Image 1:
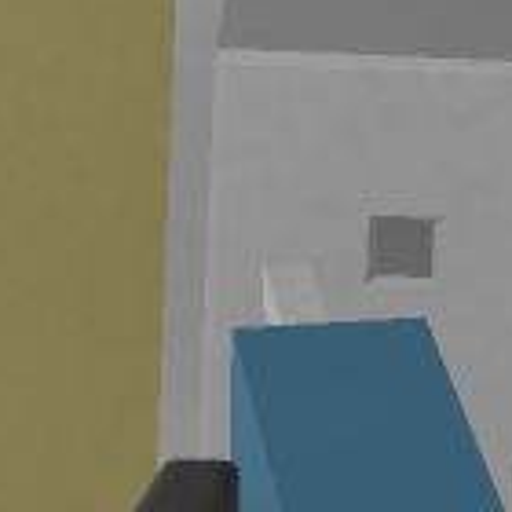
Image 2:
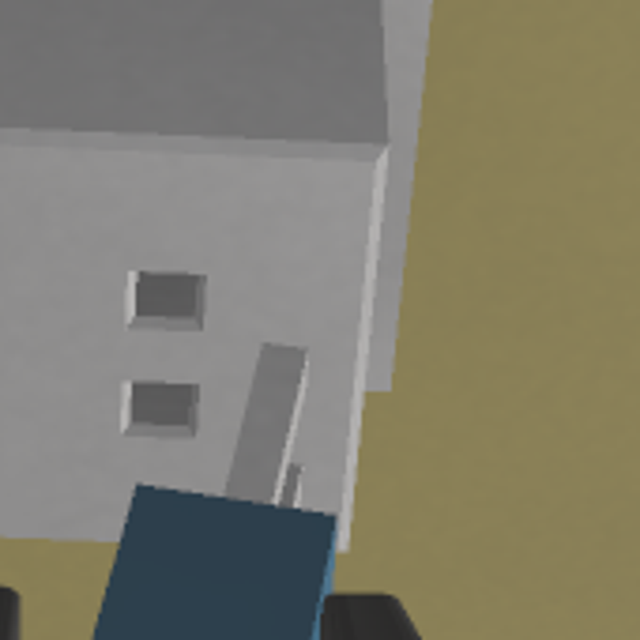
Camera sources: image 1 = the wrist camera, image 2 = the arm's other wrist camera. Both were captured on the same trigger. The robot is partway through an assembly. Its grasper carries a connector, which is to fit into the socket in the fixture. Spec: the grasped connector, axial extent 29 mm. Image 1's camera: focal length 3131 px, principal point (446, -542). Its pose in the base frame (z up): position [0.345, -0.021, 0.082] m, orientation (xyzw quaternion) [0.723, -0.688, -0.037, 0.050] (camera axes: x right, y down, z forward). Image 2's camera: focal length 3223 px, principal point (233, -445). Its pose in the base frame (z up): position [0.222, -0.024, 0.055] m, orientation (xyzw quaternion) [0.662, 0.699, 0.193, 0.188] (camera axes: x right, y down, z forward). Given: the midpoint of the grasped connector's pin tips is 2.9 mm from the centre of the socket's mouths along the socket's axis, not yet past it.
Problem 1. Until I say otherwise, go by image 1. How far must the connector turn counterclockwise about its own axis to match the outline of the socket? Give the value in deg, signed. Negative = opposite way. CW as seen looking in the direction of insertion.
-1.5
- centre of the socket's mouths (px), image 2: (162, 356)
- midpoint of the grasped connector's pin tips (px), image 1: (284, 354)
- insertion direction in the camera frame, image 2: [0.01, -0.52, 0.85]
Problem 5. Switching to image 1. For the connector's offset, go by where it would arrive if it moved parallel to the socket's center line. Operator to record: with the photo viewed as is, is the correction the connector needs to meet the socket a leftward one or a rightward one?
Rightward
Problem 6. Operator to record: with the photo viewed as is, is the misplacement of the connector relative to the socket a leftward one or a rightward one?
Leftward
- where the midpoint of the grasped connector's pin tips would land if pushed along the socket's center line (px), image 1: (287, 321)
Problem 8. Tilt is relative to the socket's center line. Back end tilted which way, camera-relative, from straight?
Away from the camera.
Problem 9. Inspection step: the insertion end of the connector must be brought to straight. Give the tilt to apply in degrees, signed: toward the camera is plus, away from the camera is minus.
-2.8°
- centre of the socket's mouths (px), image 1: (401, 321)
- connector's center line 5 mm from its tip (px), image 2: (255, 531)
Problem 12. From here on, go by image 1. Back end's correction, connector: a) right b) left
b
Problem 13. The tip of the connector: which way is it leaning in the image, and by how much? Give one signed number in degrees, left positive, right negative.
10.1°
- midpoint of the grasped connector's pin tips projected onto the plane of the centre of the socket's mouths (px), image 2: (281, 358)
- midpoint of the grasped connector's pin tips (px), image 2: (281, 421)
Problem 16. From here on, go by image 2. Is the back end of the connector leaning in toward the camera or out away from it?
toward
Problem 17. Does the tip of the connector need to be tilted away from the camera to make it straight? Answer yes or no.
no
